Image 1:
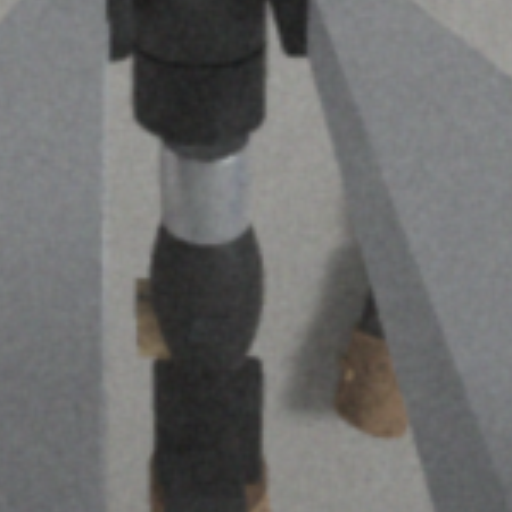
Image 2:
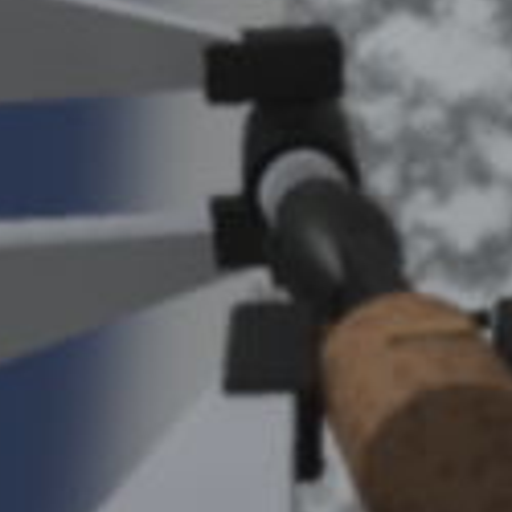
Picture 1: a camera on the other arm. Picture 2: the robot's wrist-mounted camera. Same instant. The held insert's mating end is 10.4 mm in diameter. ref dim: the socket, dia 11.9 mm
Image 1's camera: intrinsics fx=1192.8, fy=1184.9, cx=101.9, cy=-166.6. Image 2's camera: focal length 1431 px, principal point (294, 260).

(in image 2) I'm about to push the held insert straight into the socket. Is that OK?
No. Swing the held insert's rear end 8° to the left, pivoting on its tip. Shift the held insert 0.7 mm away from the viewer. Then guide it straight in.
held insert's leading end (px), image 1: (205, 133)
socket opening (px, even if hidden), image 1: (199, 113)
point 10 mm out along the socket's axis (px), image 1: (199, 193)
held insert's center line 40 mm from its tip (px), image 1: (207, 398)
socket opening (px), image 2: (301, 189)
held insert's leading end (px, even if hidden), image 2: (302, 190)
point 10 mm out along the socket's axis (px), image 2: (304, 217)
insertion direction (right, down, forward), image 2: [-0.03, -0.37, 0.93]
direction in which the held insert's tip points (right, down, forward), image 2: [-0.16, -0.35, 0.92]
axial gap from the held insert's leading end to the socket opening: 2.4 mm
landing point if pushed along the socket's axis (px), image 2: (301, 184)
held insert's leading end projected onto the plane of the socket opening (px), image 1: (205, 114)
